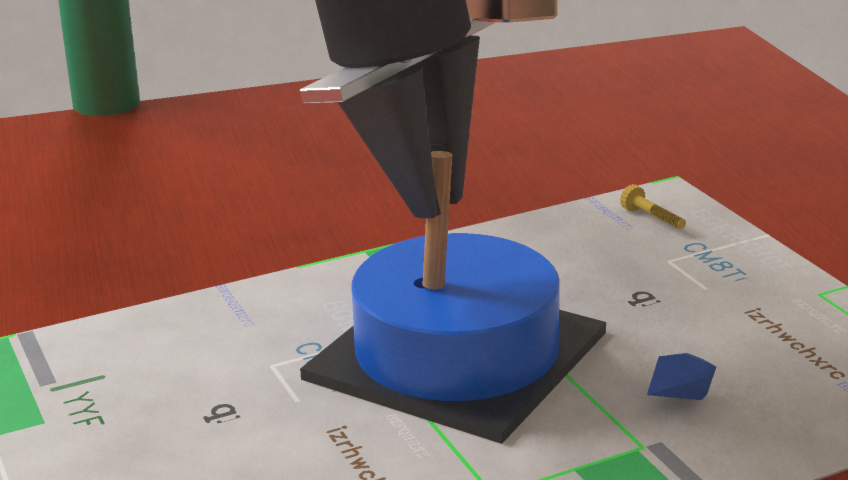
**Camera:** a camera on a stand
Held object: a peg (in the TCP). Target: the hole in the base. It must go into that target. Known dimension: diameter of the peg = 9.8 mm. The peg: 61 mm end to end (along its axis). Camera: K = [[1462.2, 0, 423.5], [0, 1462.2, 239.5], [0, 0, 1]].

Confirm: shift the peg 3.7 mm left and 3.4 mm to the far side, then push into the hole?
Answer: Not yet. Swing the peg's tail end 4 degrees left and 6 degrees to the near side, pivoting on its lower end. Then make that move, and guide it straight in.
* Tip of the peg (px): [433, 284]
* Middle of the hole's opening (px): [425, 282]
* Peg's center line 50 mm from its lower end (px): [439, 178]
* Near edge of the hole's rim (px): [425, 288]
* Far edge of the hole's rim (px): [425, 277]
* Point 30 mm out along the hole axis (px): [423, 222]
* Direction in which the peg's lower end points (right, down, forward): [-0.05, 0.93, 0.37]
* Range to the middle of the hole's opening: 65.2 cm
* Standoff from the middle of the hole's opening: 0.8 mm
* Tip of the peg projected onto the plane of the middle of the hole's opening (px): [433, 286]
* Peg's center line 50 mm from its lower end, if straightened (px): [430, 182]
